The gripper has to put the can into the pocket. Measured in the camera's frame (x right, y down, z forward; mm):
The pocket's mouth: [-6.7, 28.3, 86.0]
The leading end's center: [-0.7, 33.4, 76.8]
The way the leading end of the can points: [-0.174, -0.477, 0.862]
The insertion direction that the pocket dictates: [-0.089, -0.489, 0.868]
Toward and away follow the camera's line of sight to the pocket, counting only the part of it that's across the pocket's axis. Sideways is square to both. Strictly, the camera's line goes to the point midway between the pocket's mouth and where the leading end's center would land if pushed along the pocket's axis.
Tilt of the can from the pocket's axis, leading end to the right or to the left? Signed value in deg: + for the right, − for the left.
-4.9

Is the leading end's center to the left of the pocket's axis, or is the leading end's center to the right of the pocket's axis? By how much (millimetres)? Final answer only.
Right, 5 mm

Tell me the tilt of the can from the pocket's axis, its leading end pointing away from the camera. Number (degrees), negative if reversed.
0.3
